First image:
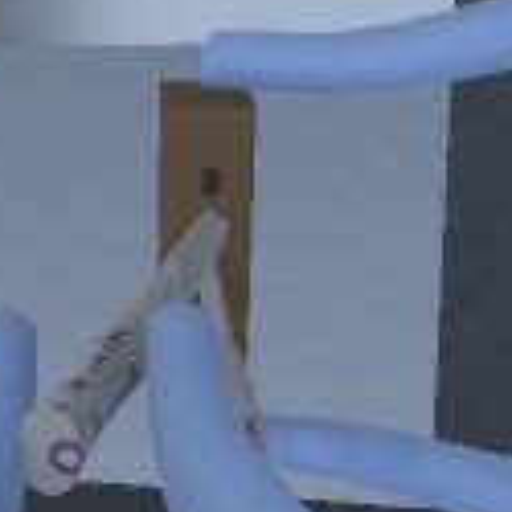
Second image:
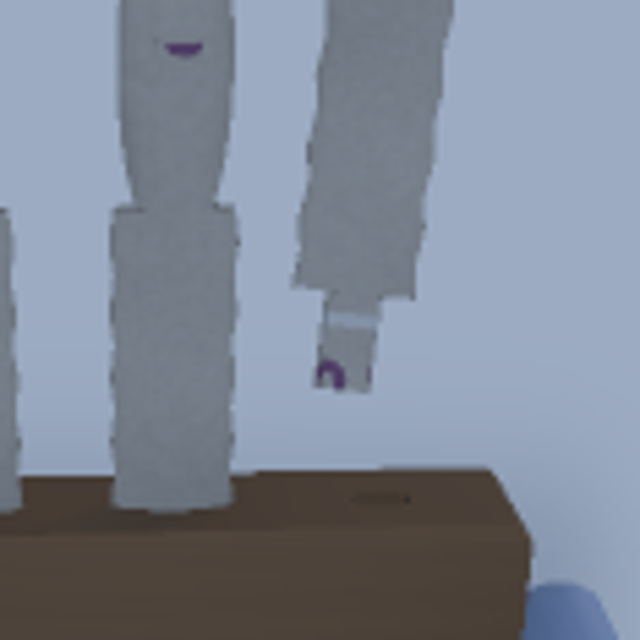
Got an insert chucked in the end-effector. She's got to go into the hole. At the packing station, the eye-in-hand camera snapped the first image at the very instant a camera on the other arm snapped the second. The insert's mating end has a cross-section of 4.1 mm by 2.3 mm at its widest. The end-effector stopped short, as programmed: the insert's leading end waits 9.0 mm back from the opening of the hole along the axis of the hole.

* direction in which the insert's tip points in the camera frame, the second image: [-0.10, 0.98, 0.19]
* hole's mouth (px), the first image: (211, 182)
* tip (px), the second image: (341, 390)
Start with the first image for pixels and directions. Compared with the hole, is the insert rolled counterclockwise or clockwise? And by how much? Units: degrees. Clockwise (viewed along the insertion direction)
Hard to tell from this view: somewhere between 20° clockwise and 14° counterclockwise. I'd look again from closer, or from another side.
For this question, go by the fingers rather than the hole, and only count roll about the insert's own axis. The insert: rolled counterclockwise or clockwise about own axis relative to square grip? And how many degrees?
Unclear from this view: somewhere between 11° clockwise and 23° counterclockwise. I'd look again from closer, or from another side.
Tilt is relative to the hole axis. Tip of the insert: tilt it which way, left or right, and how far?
15° to the left
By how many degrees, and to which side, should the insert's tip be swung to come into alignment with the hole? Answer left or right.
15 degrees, left
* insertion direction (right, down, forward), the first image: [0.00, -0.48, 0.88]
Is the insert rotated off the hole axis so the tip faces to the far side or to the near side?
far side
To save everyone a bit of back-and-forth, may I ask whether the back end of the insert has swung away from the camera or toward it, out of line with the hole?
Toward
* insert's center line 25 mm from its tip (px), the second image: (385, 39)
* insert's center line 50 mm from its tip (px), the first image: (124, 351)
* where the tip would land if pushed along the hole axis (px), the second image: (335, 501)
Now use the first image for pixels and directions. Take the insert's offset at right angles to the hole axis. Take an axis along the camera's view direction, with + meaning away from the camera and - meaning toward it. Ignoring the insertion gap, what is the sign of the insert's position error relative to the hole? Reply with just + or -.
+
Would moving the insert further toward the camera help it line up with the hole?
Yes
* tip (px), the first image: (218, 228)
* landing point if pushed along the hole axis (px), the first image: (213, 204)
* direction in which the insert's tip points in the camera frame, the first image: [0.30, -0.35, 0.89]
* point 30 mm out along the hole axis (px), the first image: (231, 268)
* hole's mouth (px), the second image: (380, 498)
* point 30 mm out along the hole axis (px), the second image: (406, 97)
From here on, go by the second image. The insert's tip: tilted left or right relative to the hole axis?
left
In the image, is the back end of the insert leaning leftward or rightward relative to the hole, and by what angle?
Rightward, 4°
